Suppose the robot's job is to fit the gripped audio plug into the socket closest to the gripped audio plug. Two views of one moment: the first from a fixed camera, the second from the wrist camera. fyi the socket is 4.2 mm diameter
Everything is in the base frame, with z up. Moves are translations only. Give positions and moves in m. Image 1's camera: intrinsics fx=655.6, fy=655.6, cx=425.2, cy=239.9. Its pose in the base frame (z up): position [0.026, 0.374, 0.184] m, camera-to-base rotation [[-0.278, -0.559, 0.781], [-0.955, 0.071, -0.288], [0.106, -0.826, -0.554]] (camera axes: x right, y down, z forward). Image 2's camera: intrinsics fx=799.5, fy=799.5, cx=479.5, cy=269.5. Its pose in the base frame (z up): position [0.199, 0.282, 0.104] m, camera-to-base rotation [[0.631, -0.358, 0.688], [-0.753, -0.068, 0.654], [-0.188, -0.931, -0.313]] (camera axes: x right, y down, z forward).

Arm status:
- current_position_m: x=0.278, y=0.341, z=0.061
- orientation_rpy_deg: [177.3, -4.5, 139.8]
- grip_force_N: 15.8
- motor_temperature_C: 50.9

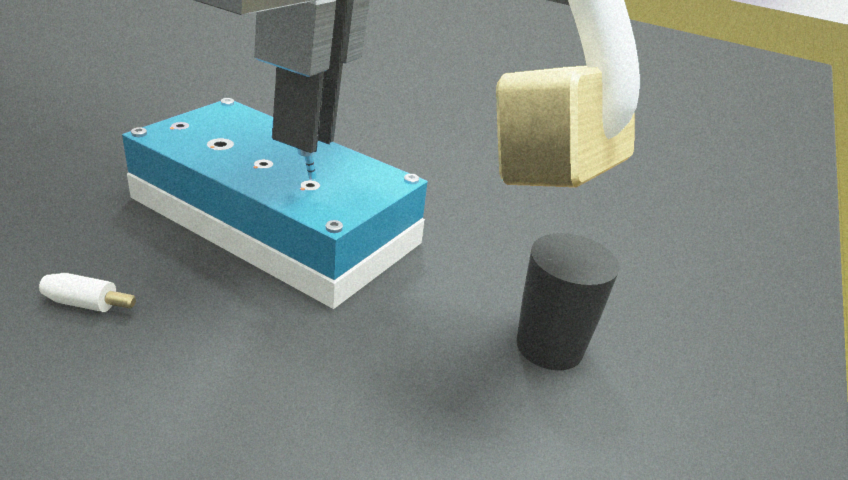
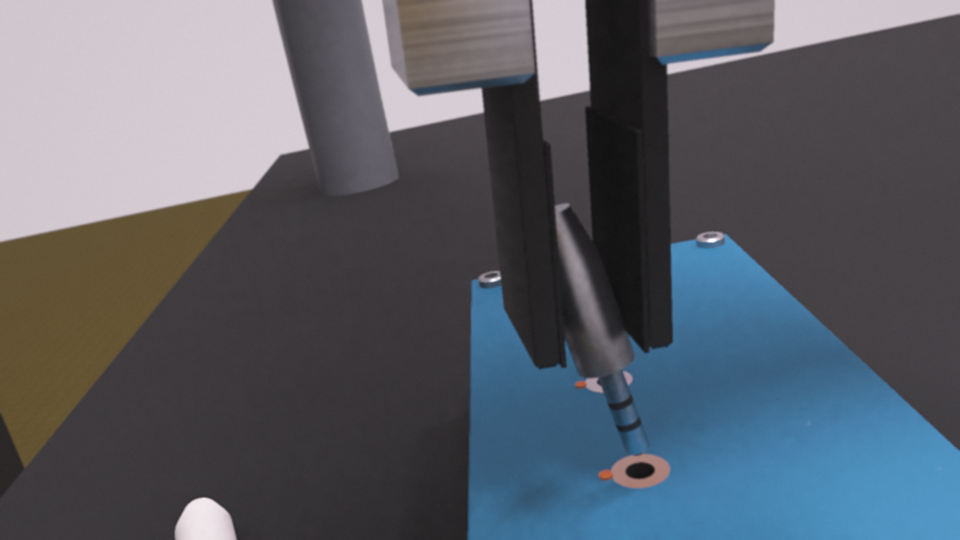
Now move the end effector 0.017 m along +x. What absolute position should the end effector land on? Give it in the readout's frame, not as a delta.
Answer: x=0.295, y=0.341, z=0.061
